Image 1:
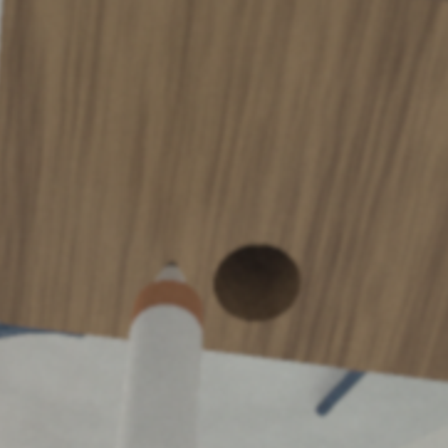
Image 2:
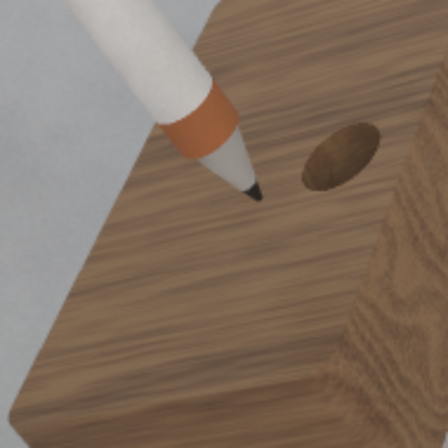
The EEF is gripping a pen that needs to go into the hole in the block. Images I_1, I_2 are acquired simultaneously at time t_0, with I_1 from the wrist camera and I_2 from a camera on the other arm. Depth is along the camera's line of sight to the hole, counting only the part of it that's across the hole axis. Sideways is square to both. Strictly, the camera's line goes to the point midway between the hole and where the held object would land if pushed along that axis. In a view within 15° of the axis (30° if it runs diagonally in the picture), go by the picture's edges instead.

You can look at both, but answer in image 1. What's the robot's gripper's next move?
Move the pen 12.8 mm right and 7.5 mm farther from the camera. Then slide it straight in.
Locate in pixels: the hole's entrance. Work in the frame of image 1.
(257, 283)
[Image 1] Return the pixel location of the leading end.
(172, 263)
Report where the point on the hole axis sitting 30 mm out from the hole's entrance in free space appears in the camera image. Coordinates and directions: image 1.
(263, 388)
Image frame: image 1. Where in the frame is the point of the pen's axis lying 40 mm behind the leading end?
(159, 415)
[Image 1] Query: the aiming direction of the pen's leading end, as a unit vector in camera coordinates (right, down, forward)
[0.05, -0.64, 0.77]
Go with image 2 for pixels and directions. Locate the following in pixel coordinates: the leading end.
(260, 199)
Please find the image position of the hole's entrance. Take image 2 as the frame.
(341, 156)
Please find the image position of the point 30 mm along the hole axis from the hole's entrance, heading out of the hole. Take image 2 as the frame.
(233, 9)
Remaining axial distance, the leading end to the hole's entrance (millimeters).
6.9 mm
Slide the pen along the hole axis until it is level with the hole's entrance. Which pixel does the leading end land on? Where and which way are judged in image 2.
(285, 232)
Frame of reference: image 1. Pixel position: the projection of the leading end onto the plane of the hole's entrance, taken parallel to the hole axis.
(172, 242)
